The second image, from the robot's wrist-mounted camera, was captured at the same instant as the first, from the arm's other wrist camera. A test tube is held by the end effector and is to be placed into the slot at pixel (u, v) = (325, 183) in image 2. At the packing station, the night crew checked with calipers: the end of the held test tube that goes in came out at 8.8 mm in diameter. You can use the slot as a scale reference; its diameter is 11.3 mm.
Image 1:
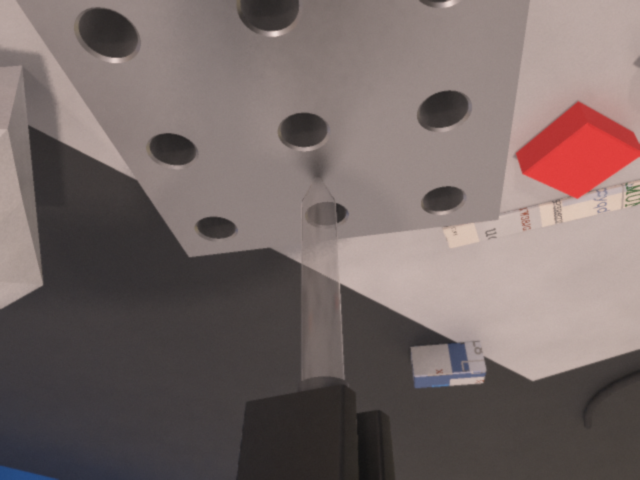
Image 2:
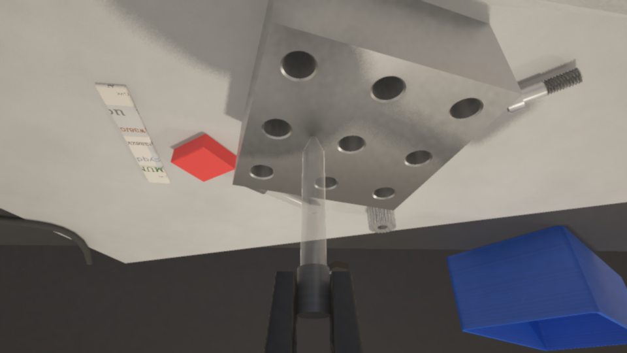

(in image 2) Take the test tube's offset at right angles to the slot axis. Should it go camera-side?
No.
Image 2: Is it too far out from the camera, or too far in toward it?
Too far in toward the camera, 37 mm.
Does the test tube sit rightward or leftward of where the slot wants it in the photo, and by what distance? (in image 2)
Leftward, 5 mm
